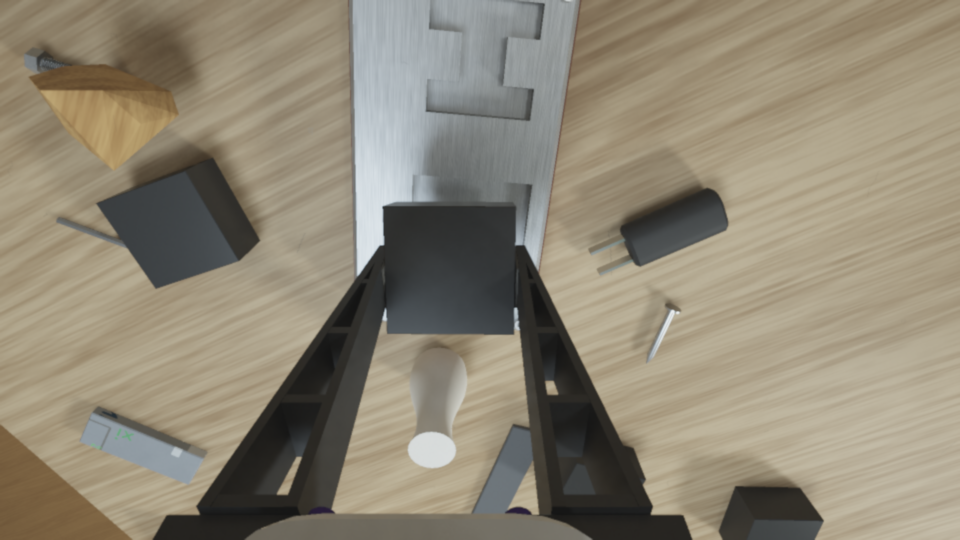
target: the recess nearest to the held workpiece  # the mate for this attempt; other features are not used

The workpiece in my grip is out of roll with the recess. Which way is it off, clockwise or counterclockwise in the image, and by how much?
Counterclockwise, by 5°.

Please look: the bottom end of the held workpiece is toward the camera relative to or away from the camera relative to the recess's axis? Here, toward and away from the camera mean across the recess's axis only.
Toward

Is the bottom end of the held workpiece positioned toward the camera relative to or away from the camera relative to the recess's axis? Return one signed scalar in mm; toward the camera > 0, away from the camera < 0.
2.5

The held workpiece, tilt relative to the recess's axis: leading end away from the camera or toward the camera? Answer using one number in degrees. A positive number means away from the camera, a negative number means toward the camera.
14
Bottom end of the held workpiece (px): [454, 259]
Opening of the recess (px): [468, 235]
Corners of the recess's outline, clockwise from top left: [412, 174], [532, 184], [518, 290], [409, 282]
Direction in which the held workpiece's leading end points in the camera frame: [0.02, -0.19, 0.98]
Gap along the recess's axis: 33.1 mm
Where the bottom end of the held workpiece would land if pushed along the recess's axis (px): [456, 229]
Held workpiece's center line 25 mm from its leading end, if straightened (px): [452, 287]
